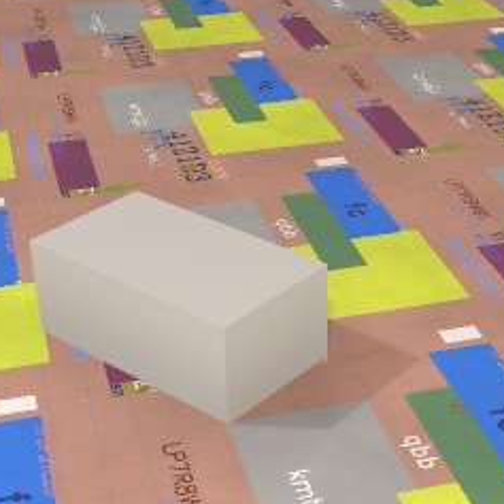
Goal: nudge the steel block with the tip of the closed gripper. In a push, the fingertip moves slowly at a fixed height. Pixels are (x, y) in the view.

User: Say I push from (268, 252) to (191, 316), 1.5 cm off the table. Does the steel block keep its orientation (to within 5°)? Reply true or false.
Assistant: false
